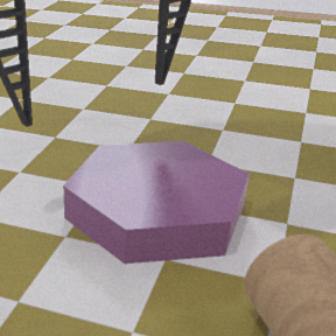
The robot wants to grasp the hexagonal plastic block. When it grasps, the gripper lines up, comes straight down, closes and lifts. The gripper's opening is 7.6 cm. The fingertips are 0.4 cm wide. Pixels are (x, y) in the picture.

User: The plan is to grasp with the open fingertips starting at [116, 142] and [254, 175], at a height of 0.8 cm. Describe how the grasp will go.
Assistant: A finger catches its edge, and pushes it aside.
